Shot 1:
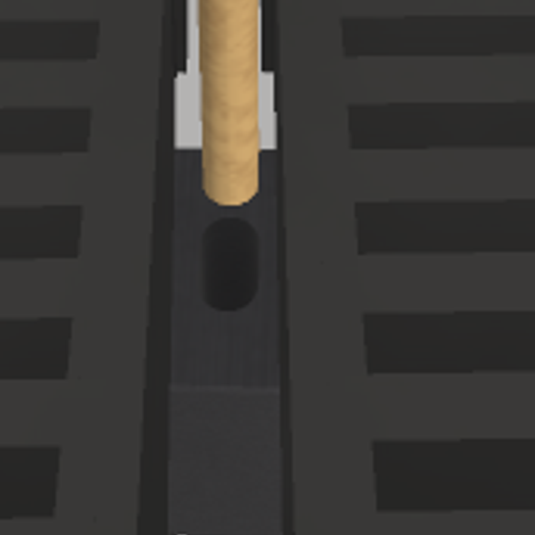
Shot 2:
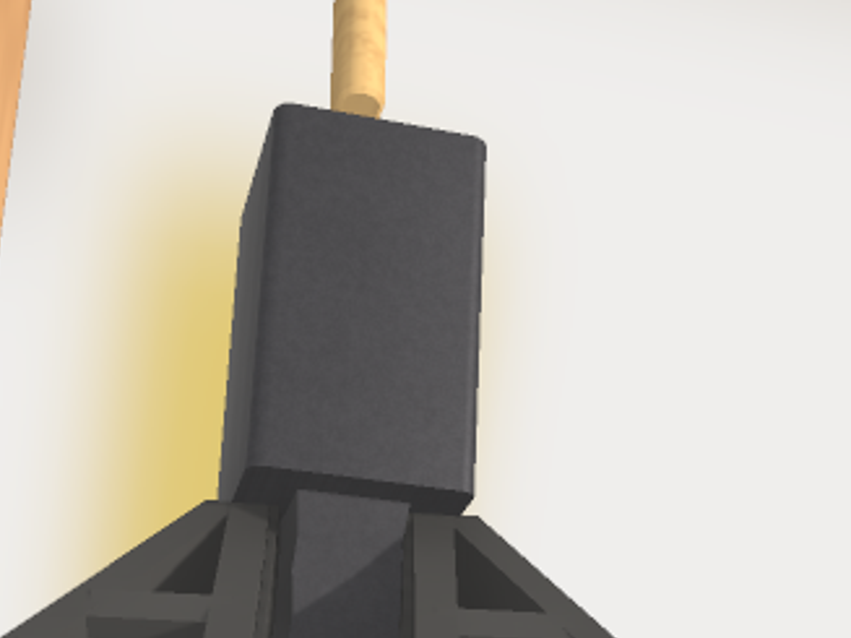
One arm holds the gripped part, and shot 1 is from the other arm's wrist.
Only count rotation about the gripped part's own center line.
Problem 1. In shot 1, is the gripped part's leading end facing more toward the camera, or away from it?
toward

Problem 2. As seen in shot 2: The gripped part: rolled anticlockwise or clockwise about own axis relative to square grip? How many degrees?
clockwise, 11 degrees
